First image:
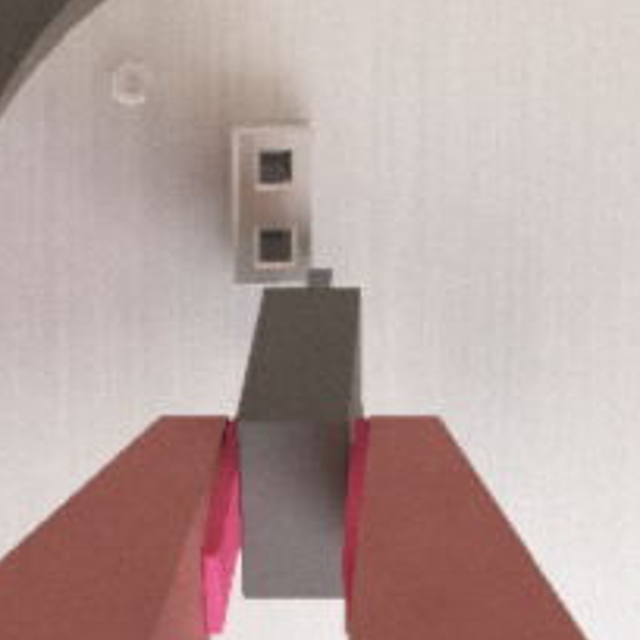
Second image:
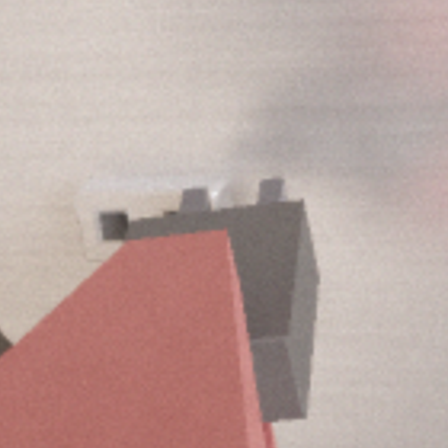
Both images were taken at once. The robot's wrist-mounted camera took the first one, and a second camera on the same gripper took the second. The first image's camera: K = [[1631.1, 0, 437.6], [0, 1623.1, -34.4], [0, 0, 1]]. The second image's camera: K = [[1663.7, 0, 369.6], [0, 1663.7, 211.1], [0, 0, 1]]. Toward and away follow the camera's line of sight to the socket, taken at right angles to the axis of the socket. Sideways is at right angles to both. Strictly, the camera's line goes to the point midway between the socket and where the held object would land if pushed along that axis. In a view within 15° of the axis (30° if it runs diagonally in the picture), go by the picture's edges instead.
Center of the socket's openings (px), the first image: (275, 207)
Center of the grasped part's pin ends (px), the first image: (322, 315)
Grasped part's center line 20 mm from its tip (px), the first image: (306, 426)
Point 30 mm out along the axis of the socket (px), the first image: (312, 292)
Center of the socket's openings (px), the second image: (148, 228)
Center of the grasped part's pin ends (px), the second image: (235, 192)
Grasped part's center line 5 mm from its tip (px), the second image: (230, 219)
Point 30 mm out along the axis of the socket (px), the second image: (25, 354)
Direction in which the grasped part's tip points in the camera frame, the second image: [0.02, -0.53, 0.85]
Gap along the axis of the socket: 1 mm
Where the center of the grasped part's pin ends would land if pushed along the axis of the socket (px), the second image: (239, 188)
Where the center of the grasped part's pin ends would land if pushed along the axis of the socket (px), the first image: (320, 311)

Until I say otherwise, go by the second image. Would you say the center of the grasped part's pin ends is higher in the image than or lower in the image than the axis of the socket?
Higher

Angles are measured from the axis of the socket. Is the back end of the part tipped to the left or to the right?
right

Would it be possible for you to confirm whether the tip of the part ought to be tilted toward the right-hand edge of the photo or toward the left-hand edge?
It ought to be tilted toward the right-hand edge.

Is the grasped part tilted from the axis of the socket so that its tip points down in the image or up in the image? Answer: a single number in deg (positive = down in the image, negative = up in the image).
-10

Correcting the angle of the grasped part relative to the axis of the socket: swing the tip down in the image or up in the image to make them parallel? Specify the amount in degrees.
10 degrees down

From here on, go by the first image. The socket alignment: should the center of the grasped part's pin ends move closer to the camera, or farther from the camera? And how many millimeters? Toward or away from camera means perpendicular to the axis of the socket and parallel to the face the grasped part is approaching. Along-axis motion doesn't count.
12 mm closer

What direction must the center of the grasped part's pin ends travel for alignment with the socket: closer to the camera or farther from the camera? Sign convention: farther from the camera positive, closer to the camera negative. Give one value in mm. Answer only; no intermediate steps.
-12
